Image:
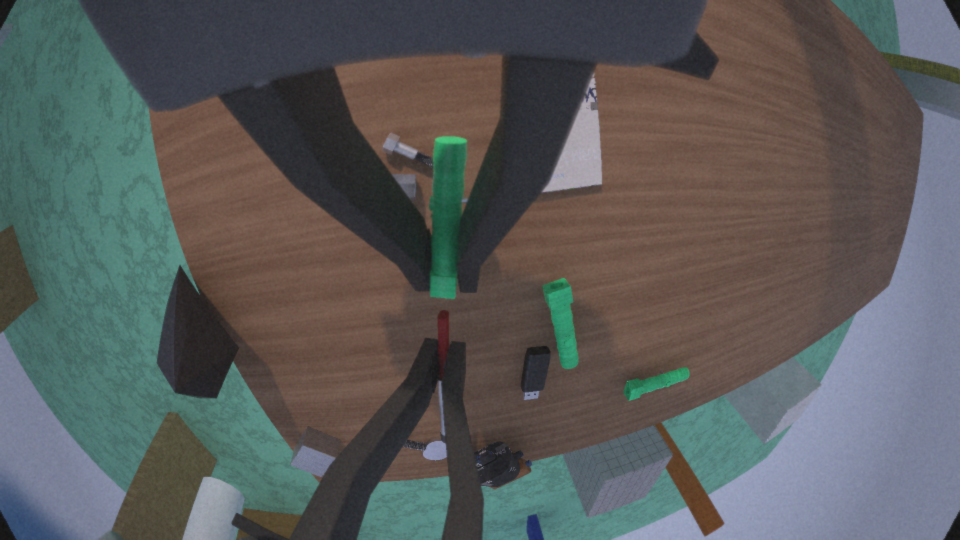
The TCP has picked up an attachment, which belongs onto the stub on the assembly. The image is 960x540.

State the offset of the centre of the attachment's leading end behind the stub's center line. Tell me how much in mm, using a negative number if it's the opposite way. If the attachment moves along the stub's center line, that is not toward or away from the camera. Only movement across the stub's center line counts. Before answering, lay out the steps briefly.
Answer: Leading end at [444, 287], stub at [443, 314]
Gap along the axis ≈ 12.5 mm
Pushed straight on, it lands at [444, 310]
Its miss has a component of 4.5 px away from the viewer
Scale that way ≈ 1.06 px/mm
Offset = 4.5 / 1.06 = 4.2 mm
Final answer: 4.2

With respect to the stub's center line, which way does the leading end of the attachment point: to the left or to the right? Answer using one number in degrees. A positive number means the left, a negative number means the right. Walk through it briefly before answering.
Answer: Leading end at [444, 287]
50 mm back along its center line: [448, 190]
If it were straight, that would be at [444, 184]
The difference has a component of 4.0 px to the right
At about 2.39 px/mm, that's 4.0 / 2.39 = 1.7 mm
Its back end leans asin(1.7 / 50) = 2° that way, so its leading end points to the left
Final answer: 2

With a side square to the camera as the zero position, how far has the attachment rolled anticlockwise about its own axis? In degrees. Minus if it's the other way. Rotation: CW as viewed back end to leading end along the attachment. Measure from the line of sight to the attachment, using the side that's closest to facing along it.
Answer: -6

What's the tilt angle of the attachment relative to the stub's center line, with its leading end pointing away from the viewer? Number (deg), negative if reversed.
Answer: 11

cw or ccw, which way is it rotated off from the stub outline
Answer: ccw

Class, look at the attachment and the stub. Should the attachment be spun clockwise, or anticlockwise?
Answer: clockwise

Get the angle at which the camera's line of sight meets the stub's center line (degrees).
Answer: 58

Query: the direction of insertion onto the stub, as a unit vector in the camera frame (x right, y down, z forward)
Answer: [-0.04, 0.91, 0.41]

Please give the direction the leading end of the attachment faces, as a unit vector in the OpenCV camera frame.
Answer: [-0.09, 0.81, 0.57]

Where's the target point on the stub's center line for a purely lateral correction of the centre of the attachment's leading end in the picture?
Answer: [442, 292]
